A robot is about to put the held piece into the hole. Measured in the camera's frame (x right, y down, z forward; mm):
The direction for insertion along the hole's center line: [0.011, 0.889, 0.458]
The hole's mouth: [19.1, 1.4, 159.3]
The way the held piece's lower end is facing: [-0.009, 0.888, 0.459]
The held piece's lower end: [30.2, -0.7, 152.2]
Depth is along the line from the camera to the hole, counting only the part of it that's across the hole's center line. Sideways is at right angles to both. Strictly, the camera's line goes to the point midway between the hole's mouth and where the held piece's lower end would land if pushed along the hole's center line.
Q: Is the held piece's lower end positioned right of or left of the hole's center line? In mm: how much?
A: Right, 12 mm
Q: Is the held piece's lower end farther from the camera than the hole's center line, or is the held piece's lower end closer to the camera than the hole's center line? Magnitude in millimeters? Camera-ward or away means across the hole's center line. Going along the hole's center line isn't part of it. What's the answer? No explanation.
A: Closer, 3 mm
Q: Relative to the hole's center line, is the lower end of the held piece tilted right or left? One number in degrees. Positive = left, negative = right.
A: 1
